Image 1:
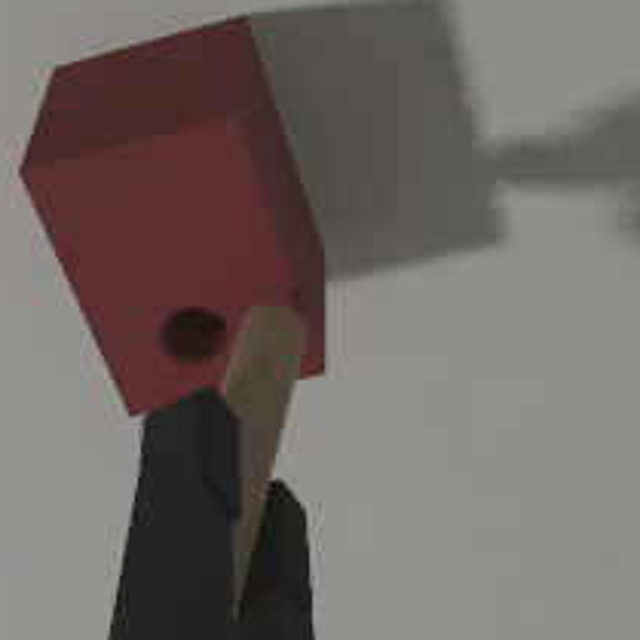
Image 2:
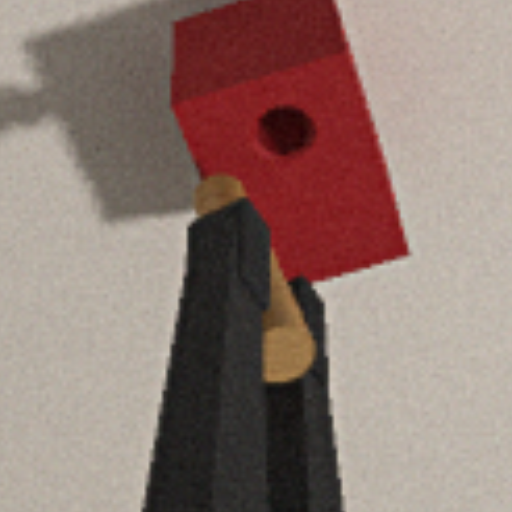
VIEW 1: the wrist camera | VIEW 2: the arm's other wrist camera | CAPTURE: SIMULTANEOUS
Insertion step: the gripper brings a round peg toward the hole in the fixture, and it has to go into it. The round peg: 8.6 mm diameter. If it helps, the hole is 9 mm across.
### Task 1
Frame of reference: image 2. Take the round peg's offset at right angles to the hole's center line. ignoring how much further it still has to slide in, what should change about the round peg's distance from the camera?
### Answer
make it closer
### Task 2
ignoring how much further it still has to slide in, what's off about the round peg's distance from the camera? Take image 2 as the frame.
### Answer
it's too far
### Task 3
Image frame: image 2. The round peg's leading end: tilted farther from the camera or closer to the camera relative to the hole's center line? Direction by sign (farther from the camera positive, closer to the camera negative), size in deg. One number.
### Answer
6
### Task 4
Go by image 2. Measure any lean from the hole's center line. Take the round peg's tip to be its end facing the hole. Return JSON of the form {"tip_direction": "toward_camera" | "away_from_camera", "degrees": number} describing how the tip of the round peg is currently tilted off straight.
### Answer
{"tip_direction": "away_from_camera", "degrees": 6}
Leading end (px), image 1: [274, 329]
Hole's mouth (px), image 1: [197, 337]
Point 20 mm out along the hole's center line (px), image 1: [186, 430]
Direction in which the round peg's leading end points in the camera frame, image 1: [0.21, -0.65, 0.73]
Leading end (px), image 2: [219, 199]
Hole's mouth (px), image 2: [283, 133]
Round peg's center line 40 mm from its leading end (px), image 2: [274, 334]
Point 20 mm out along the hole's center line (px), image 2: [292, 202]
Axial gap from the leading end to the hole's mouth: 7.6 mm
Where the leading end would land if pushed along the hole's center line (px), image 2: [218, 173]
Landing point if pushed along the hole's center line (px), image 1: [275, 296]
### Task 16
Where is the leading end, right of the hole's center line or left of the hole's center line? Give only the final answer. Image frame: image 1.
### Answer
Right
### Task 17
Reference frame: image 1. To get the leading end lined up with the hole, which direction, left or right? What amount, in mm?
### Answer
Left, 10.2 mm
